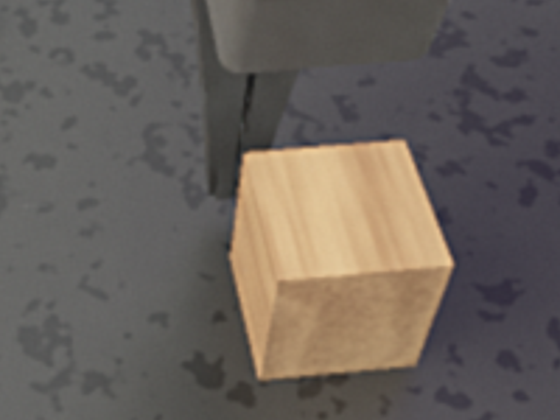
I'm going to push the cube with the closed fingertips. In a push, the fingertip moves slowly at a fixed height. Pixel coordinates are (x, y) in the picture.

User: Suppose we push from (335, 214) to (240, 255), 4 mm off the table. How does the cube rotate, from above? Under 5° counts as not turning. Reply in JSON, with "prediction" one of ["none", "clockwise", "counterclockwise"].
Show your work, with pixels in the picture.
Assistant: In the picture, it goes mostly left.
The center of mass is at (331, 260). Projected to the push's height, it's at (321, 300).
The push's line passes above the center of mass.
Pushing left, above the center of mass, turns it counterclockwise.
Answer: {"prediction": "counterclockwise"}
